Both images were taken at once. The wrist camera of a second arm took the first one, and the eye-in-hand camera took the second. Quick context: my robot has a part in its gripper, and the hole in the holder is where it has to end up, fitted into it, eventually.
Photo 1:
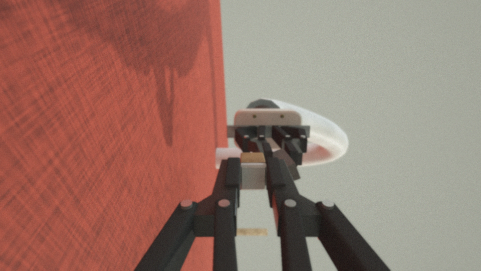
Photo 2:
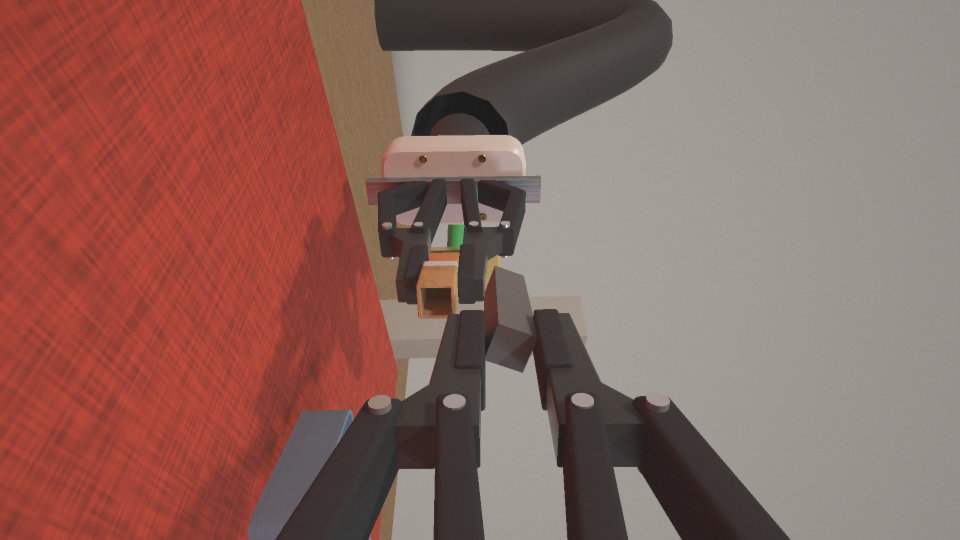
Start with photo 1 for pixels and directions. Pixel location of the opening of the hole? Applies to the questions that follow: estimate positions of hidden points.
(251, 163)
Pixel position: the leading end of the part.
(290, 173)
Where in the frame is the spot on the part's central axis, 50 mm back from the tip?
(279, 156)
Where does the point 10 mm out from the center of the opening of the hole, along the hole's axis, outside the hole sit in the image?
(251, 158)
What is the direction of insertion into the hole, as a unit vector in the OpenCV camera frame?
[0.00, 0.22, -0.98]
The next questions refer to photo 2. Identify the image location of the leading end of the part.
(503, 284)
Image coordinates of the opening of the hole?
(436, 301)
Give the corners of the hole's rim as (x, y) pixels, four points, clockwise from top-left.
(420, 288), (450, 287), (451, 315), (421, 315)
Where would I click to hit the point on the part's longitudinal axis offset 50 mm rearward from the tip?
(510, 345)
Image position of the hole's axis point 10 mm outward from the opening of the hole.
(433, 314)
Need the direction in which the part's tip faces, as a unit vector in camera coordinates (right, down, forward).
[0.00, -0.29, 0.96]
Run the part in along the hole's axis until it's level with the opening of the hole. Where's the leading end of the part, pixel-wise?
(503, 280)
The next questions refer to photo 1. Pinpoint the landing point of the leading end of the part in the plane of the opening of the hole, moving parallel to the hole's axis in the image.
(291, 175)
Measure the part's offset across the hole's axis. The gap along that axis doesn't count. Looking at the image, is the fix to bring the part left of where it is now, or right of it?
The fix is to bring it left.
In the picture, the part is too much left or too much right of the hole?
Too much right
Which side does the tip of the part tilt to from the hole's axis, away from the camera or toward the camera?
Toward
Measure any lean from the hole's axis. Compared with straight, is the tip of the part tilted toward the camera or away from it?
The tip is tilted 5° toward the camera.
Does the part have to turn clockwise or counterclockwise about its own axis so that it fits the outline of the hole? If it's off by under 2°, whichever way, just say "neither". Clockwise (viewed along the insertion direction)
Counterclockwise
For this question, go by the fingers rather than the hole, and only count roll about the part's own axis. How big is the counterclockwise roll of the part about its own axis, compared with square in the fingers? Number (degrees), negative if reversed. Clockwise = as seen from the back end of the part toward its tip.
-21
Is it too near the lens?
No
